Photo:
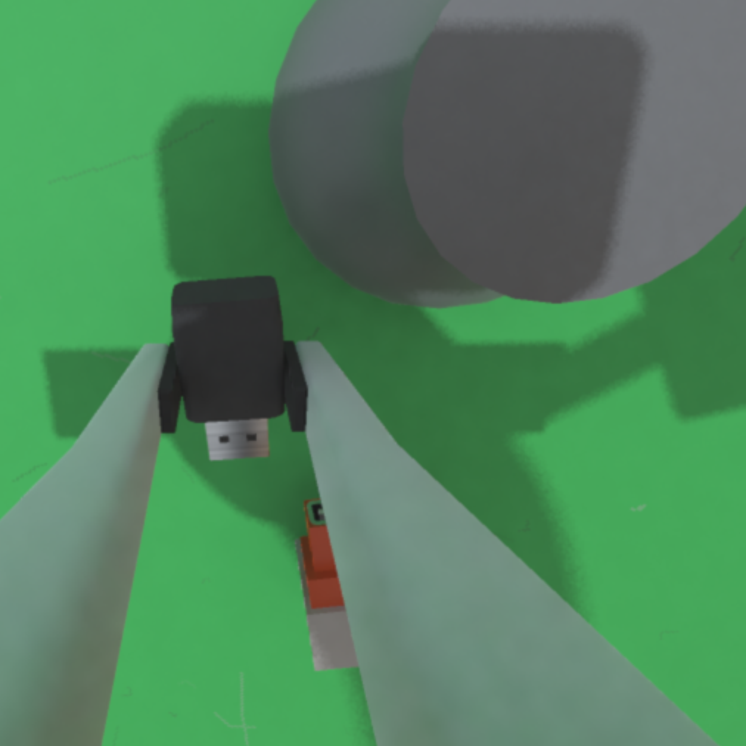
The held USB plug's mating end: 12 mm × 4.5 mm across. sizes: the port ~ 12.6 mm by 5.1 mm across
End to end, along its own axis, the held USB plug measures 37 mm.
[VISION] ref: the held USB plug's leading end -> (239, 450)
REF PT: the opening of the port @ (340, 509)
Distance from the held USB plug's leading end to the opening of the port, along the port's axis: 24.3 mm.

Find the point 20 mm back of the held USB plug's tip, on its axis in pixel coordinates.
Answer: (231, 371)
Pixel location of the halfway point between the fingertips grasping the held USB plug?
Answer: (232, 359)
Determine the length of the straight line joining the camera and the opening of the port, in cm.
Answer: 11.8 cm
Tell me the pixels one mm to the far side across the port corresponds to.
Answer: 3.5
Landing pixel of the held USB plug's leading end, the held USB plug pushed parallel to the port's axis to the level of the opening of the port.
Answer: (255, 543)
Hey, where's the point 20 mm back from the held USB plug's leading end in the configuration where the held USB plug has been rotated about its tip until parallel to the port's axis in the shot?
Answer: (223, 362)
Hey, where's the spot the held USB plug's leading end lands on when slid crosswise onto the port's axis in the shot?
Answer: (330, 419)
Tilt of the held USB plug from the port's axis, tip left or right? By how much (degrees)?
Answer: 5° left
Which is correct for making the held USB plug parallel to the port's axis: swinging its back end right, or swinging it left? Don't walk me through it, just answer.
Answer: left
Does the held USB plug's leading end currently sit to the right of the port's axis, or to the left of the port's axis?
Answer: left
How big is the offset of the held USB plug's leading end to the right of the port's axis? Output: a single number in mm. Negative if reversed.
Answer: -19.7
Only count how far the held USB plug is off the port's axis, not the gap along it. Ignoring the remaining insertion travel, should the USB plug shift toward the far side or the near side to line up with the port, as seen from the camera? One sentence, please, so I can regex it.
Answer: It should shift toward the far side.
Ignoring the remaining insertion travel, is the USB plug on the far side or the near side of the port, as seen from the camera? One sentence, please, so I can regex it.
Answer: It is on the near side.
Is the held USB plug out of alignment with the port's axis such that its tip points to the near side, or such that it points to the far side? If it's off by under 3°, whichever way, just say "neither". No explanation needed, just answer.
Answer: far side
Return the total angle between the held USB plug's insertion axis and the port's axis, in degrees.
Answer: 11
